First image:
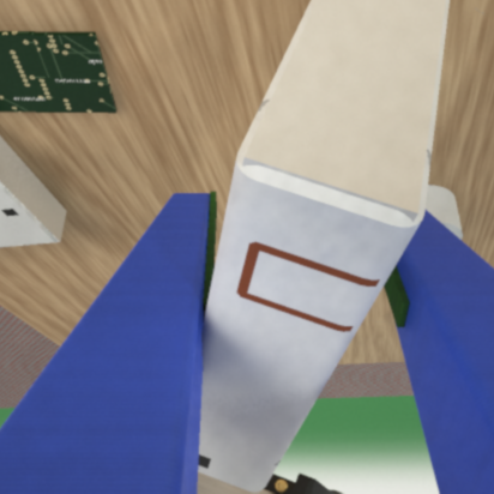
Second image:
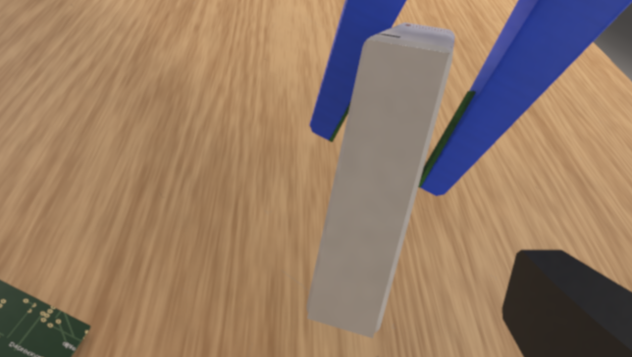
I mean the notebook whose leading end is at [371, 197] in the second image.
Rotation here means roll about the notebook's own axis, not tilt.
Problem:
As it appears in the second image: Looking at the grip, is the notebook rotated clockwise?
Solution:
no
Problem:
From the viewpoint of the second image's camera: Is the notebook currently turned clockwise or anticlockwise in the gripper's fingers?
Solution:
anticlockwise
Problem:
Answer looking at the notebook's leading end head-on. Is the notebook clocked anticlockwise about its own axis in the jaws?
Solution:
yes
